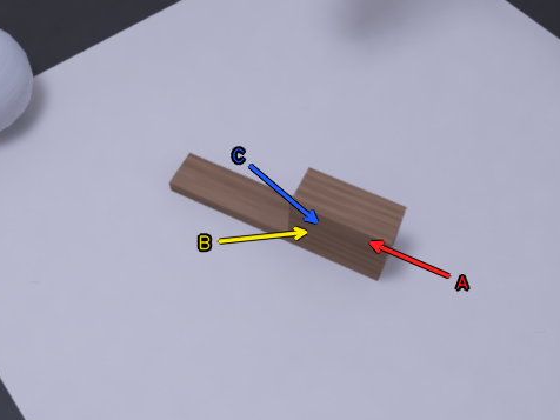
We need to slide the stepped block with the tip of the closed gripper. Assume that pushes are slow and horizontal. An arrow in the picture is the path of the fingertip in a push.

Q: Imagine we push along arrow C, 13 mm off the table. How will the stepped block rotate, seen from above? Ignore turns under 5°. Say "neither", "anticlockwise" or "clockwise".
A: neither
